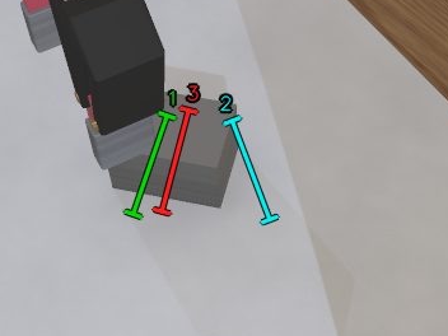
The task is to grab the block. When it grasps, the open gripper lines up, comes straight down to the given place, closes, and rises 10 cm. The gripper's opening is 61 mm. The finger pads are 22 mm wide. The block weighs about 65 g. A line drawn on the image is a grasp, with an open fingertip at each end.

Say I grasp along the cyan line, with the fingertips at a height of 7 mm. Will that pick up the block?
No
